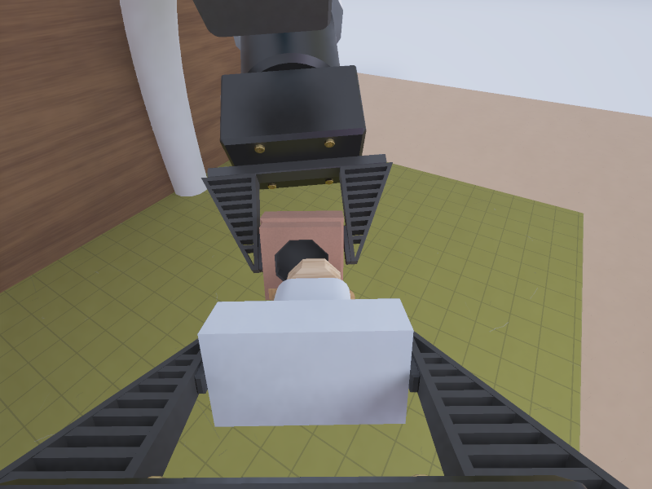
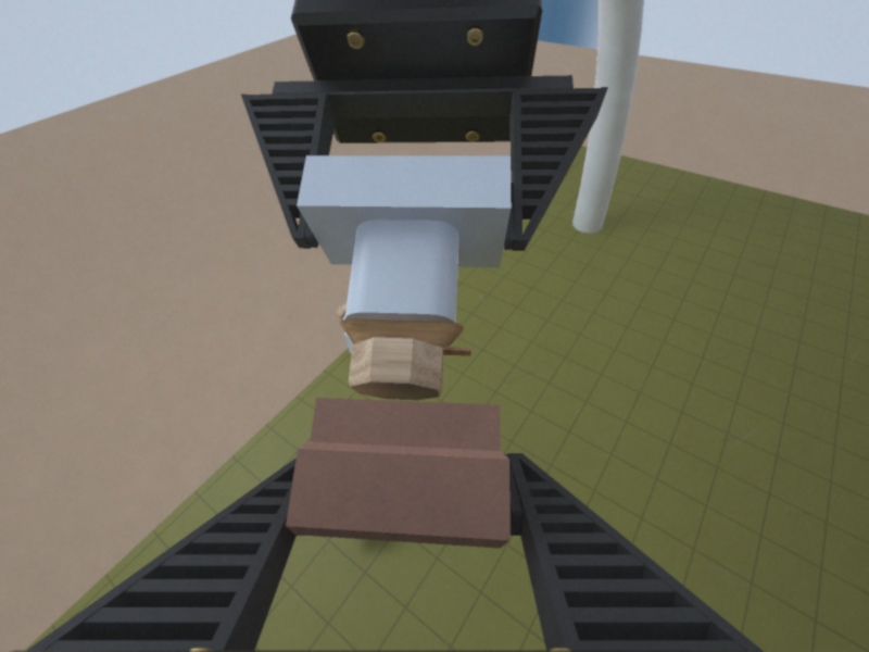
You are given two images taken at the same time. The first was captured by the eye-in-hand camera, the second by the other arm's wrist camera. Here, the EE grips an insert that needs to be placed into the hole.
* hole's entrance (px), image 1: [301, 265]
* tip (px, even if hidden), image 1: [314, 281]
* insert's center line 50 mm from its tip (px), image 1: [309, 359]
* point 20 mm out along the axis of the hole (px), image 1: [298, 285]
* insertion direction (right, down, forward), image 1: [0.00, -0.34, 0.94]
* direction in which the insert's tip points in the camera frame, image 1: [0.00, -0.34, 0.94]
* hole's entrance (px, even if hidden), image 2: [416, 414]
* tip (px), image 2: [396, 391]
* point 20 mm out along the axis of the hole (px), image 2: [421, 332]
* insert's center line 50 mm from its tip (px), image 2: [410, 218]
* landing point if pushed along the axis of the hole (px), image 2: [394, 417]
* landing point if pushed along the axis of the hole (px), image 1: [315, 275]
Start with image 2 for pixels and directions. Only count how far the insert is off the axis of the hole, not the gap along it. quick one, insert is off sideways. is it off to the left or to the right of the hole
to the left
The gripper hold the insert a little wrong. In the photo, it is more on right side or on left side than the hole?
Left side
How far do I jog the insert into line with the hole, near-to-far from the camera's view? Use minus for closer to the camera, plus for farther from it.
-6 mm
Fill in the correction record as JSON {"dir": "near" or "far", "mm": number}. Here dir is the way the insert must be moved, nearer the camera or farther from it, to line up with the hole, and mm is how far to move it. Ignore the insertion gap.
{"dir": "near", "mm": 6}
